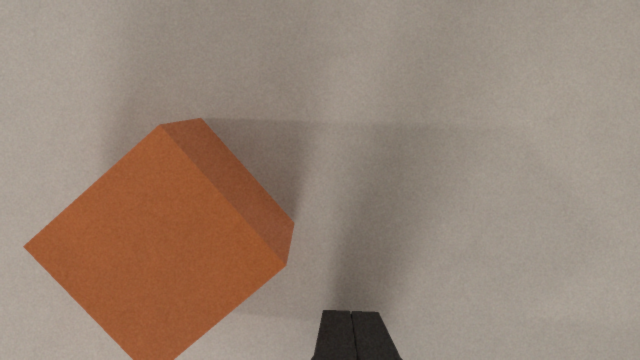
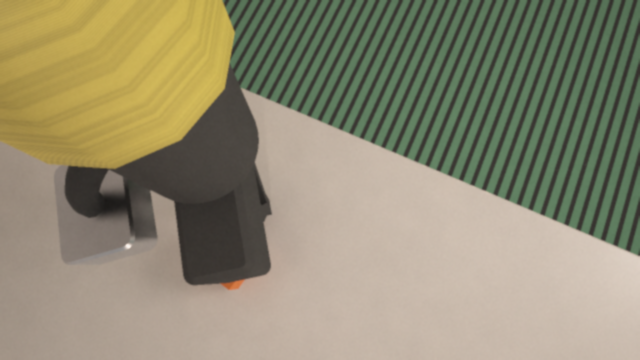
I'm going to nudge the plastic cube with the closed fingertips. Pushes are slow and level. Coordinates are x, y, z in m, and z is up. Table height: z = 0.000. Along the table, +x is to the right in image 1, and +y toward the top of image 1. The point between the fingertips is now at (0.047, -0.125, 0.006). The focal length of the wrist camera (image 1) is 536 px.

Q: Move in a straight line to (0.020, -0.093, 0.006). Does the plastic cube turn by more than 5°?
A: Yes
